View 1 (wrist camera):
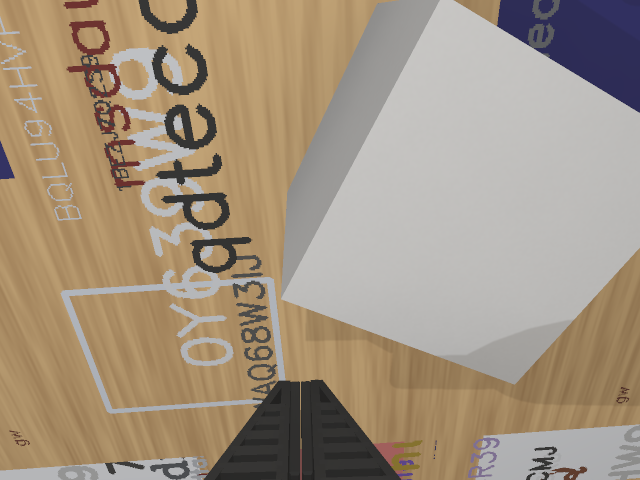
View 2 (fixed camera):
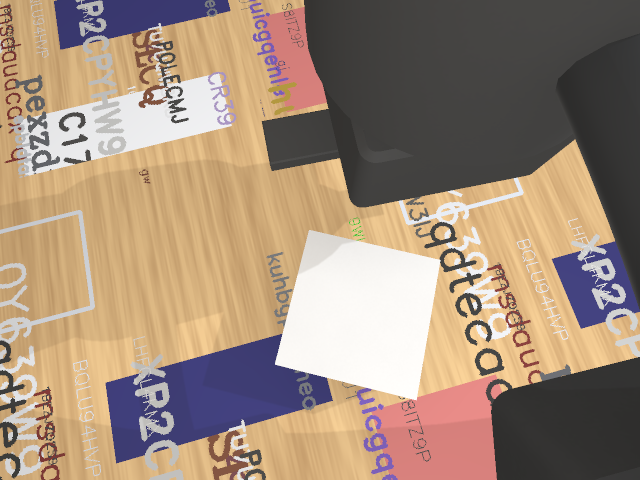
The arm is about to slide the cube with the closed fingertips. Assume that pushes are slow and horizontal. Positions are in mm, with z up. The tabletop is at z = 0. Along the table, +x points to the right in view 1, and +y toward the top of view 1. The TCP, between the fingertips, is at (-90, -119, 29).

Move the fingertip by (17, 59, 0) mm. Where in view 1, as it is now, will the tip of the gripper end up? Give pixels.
(380, 172)

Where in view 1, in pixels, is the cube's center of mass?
(441, 180)

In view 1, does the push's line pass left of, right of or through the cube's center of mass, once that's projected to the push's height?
Left of it

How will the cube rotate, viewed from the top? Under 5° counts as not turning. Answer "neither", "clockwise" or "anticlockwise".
clockwise

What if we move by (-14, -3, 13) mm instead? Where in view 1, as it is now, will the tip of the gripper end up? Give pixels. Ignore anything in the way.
(240, 442)
